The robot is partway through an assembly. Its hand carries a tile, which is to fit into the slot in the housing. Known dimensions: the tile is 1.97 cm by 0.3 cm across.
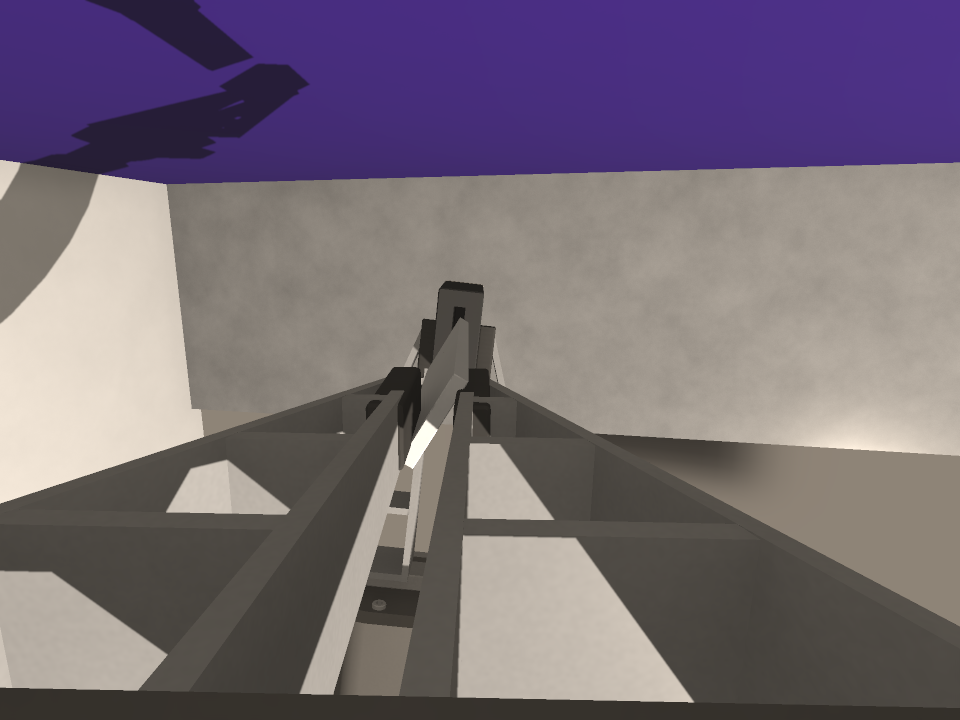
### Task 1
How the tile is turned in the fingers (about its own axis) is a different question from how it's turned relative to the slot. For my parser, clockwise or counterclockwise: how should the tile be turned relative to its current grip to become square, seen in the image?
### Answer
counterclockwise
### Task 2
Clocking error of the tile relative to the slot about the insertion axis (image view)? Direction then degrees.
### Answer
CW 25 deg
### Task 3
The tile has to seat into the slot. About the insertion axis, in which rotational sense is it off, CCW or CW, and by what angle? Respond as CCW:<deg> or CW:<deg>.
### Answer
CW:25
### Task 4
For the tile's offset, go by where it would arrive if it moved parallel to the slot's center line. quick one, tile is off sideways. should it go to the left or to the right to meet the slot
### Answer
to the right
